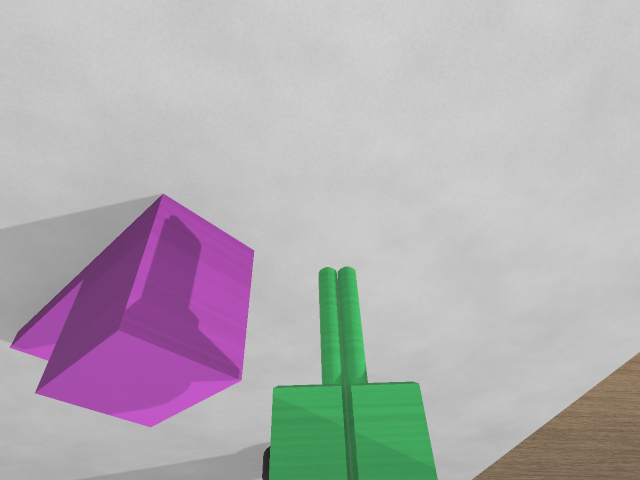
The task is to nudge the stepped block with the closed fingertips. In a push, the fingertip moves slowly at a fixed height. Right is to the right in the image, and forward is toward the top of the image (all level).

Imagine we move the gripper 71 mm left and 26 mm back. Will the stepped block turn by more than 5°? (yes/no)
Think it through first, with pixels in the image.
The push goes from (336, 277) to (119, 332).
In the image, it goes mostly left.
The center of mass is at (142, 316). Projected to the push's height, it's at (128, 364).
The push's line passes above the center of mass.
Pushing left, above the center of mass, turns it counterclockwise.
Answer: yes
